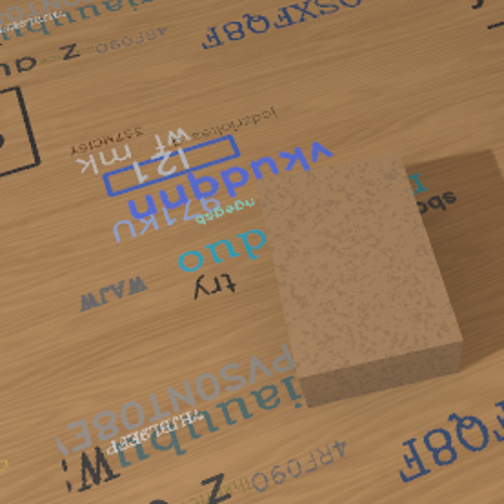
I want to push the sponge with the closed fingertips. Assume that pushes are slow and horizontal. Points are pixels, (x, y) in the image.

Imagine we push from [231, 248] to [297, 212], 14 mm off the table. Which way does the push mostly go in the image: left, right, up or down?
right

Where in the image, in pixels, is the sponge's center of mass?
[355, 275]

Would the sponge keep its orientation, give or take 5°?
No
